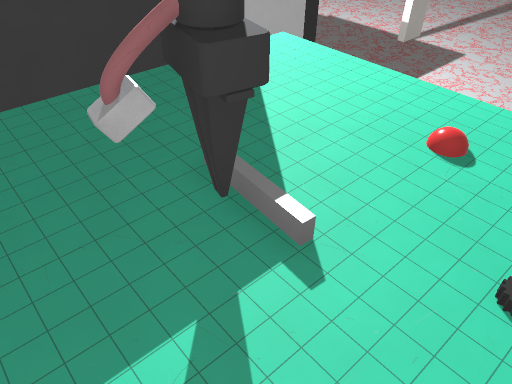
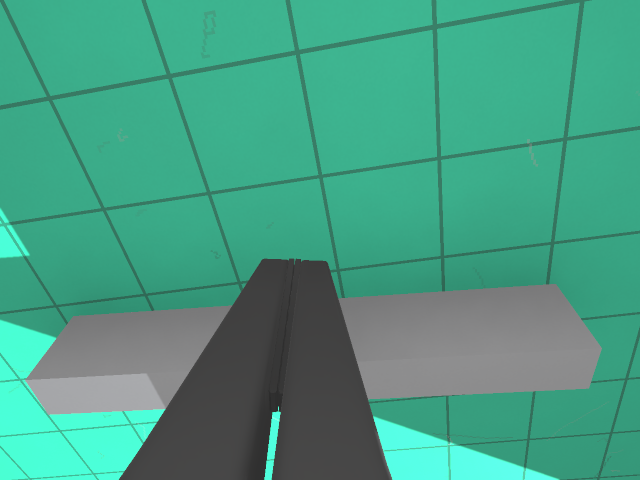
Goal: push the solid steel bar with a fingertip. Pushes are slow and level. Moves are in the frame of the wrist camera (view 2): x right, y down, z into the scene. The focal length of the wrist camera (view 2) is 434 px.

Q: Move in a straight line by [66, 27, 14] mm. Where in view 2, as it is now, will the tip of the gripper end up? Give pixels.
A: [522, 355]

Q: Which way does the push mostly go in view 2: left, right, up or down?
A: right

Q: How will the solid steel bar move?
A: It slides, and turns clockwise by about 5° (seen from above).
